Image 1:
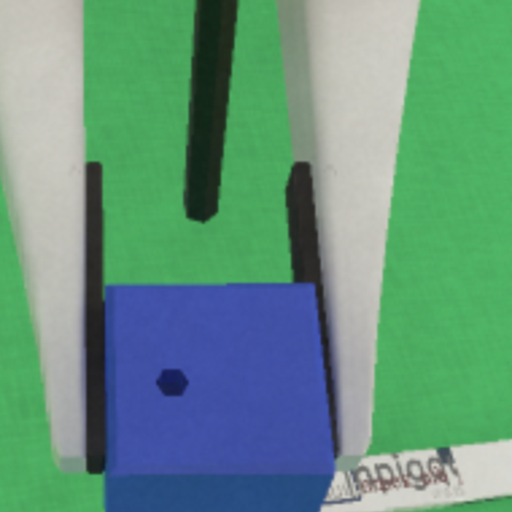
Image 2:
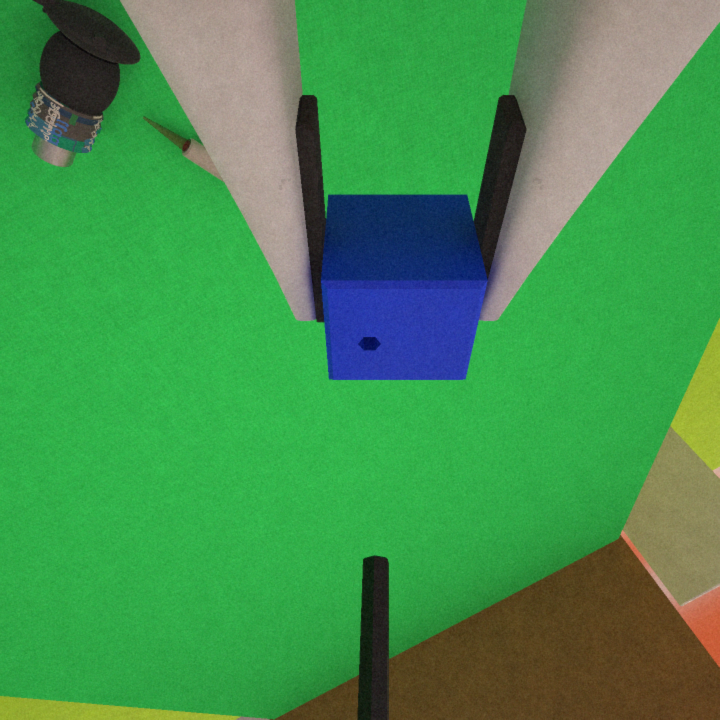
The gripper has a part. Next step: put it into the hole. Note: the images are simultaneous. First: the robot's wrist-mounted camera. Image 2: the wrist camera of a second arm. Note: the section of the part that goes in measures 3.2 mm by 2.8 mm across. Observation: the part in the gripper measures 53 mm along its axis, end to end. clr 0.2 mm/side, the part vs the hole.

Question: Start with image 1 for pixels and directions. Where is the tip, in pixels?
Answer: (200, 209)

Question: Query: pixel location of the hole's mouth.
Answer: (172, 382)

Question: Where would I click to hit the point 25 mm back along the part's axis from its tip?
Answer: (213, 42)

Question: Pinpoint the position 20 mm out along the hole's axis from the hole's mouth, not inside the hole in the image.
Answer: (184, 299)

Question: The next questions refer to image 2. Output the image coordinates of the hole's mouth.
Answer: (369, 343)

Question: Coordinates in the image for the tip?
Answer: (376, 559)

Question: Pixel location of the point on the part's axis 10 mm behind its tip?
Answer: (374, 658)

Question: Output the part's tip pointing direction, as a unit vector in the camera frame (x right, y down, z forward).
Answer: [0.03, -0.75, 0.66]

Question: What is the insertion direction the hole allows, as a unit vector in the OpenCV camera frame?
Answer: [0.00, -0.75, 0.67]

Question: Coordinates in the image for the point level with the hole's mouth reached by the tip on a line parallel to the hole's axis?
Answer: (372, 338)

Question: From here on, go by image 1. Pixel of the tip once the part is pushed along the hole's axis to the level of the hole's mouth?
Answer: (176, 370)

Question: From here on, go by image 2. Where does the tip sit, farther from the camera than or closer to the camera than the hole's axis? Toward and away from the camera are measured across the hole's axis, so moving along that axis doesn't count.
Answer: Closer

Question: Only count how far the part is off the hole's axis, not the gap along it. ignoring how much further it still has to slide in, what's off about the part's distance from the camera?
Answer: it's too close

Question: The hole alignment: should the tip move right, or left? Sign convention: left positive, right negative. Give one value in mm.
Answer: +0.6

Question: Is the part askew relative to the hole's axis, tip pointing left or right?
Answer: Right

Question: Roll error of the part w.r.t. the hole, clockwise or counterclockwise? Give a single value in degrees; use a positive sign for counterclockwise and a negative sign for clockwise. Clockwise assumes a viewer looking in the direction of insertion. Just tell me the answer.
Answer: -22.0

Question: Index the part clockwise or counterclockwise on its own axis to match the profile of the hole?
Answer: Counterclockwise

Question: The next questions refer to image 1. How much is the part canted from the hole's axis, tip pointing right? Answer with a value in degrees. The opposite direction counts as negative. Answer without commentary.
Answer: +1.9

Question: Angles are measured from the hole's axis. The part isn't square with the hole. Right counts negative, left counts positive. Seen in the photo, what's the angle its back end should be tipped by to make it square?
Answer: -1.9°
